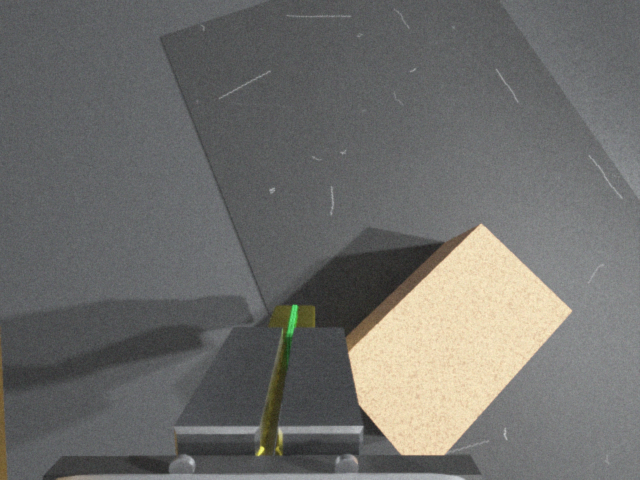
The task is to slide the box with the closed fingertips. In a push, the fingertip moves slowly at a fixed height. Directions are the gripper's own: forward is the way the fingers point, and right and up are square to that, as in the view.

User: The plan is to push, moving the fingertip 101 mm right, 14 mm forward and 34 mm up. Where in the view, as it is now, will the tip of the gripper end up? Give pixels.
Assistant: (480, 250)

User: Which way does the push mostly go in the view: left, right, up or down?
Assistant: right

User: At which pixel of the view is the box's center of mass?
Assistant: (436, 335)

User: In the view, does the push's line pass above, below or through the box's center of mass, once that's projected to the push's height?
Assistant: Above it

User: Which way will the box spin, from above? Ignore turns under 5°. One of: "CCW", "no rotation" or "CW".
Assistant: CW
